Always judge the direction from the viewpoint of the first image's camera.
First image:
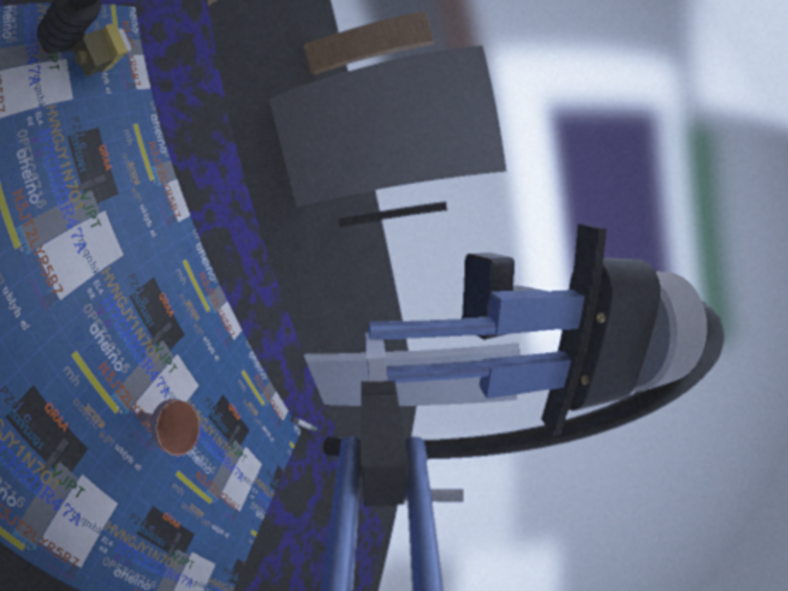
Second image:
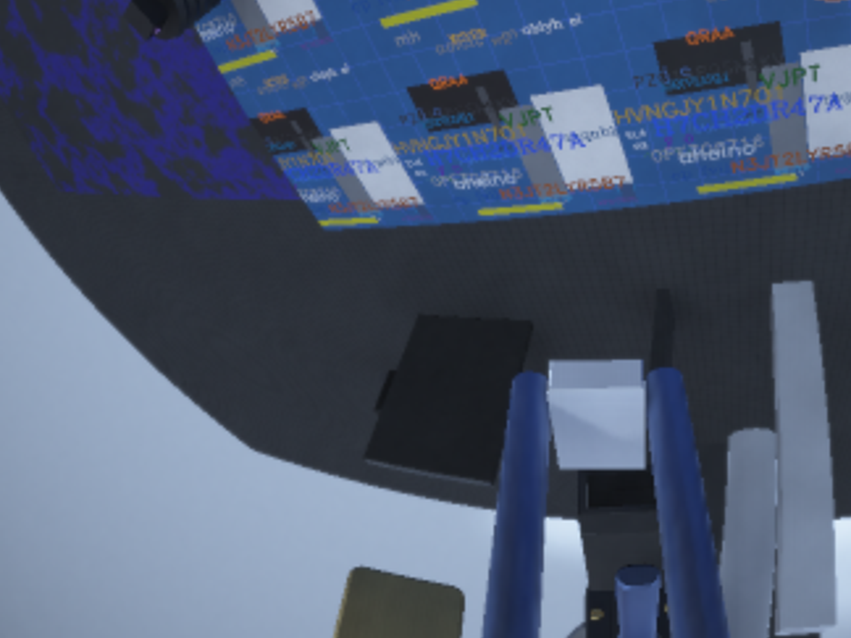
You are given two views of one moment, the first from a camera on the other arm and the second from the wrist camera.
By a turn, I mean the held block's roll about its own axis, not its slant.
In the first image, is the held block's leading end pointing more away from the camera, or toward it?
toward

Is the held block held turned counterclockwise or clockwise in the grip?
counterclockwise
